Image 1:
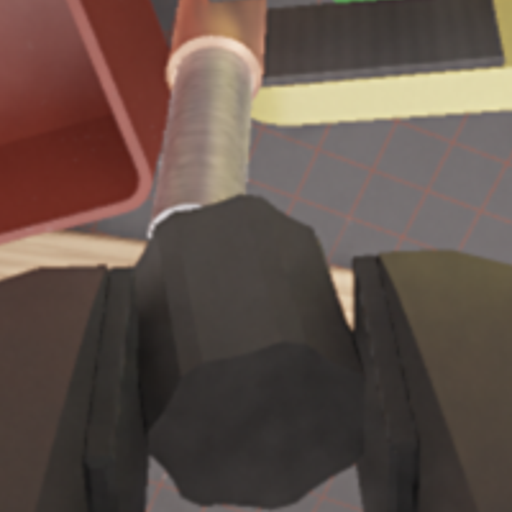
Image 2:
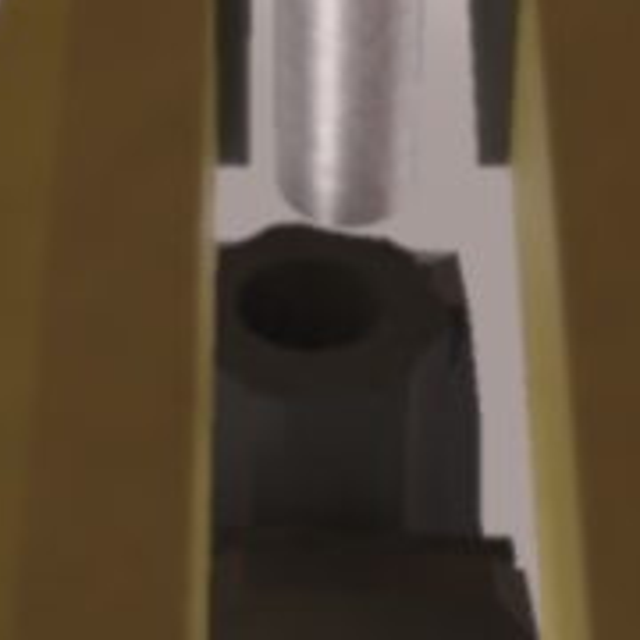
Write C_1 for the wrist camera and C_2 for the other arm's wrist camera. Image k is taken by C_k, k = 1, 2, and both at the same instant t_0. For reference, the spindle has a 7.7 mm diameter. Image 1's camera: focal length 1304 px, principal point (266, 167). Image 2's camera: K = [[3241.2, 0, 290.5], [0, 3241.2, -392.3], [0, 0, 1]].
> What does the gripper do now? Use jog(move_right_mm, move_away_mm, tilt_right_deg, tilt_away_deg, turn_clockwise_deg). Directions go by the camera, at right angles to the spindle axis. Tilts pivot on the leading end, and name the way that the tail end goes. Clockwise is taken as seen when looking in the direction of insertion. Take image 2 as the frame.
jog(1.9, 3.2, 1, 12, 0)
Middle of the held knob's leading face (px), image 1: (225, 274)
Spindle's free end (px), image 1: (195, 241)
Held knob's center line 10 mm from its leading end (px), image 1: (246, 361)
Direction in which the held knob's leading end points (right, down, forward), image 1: [-0.17, -0.54, 0.82]
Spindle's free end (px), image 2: (346, 172)
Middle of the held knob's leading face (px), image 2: (309, 304)
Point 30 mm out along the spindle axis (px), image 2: (342, 523)
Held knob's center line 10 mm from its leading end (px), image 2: (306, 451)
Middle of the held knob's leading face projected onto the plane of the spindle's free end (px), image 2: (309, 218)
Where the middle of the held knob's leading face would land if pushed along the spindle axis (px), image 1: (230, 219)
